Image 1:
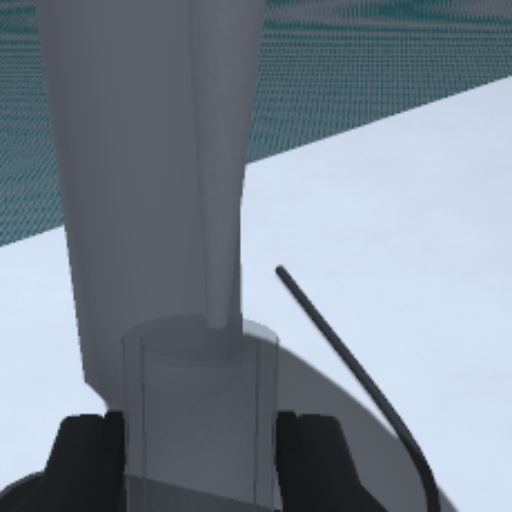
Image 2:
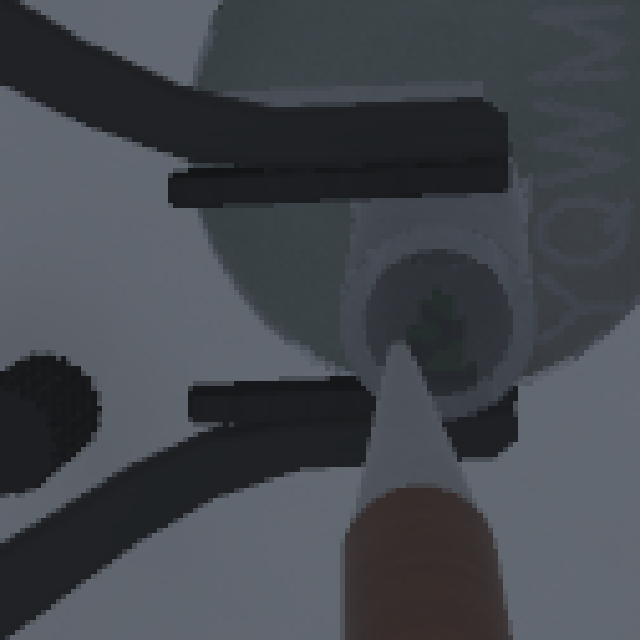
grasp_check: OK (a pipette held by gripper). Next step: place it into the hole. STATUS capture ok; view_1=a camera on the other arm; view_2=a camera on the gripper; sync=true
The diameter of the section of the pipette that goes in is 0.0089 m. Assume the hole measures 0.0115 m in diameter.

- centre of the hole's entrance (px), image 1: (200, 339)
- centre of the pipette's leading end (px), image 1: (216, 325)
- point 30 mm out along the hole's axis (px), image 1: (200, 8)
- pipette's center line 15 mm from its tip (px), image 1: (221, 161)
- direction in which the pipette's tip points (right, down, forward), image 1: [-0.02, 0.94, 0.35]
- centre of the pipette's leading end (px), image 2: (399, 353)
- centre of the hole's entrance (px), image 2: (438, 324)
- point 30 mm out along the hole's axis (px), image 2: (435, 446)
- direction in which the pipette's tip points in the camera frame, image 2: [-0.06, -0.48, 0.88]
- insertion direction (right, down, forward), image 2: [-0.01, -0.46, 0.89]
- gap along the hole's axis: 2.5 mm
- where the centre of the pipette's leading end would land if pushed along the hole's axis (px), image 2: (400, 344)
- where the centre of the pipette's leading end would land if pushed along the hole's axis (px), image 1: (216, 350)
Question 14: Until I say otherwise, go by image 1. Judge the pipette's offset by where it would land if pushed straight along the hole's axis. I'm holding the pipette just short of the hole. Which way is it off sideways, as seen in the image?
Right.
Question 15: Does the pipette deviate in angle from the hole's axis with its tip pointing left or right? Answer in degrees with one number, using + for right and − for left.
-1
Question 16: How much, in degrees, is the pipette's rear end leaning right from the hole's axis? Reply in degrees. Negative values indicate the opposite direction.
1
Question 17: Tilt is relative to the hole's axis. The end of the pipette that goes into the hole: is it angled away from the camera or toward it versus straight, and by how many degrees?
Toward the camera, 3°
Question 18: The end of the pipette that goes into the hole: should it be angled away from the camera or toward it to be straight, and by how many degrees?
Away from the camera, 3°
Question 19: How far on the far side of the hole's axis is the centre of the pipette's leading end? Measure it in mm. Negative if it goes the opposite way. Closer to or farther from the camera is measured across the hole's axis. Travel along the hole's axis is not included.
-3.0
